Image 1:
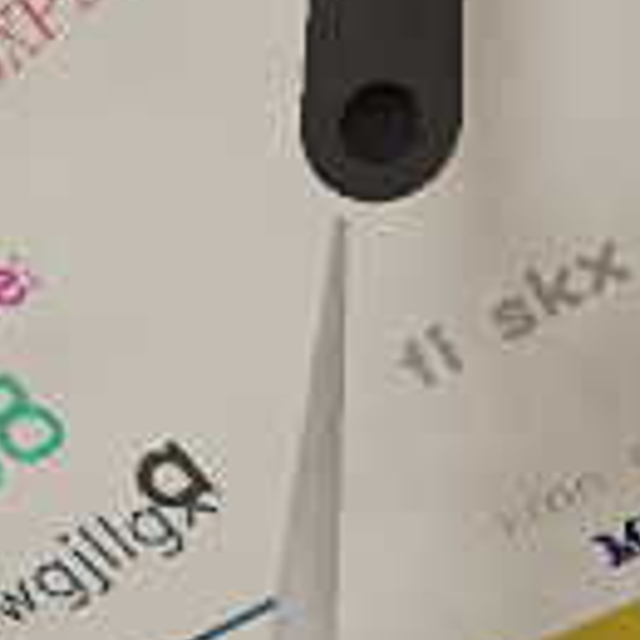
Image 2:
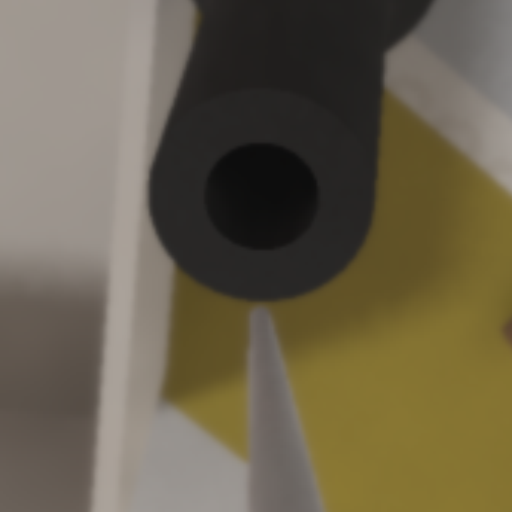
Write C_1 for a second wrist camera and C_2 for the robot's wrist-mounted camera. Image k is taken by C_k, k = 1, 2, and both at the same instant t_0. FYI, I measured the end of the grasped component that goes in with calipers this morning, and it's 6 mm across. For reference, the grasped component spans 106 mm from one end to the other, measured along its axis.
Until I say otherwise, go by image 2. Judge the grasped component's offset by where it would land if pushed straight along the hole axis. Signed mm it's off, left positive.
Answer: -1.2 mm
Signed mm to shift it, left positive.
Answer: 1.2 mm
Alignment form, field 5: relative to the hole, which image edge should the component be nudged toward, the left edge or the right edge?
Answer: Left edge
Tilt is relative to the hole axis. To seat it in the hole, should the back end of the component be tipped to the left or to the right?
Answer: left
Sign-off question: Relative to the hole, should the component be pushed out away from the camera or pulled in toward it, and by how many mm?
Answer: In toward the camera, 2.7 mm
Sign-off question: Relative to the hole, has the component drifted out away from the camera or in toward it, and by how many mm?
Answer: Out away from the camera, 2.7 mm
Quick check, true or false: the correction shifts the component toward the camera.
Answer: True
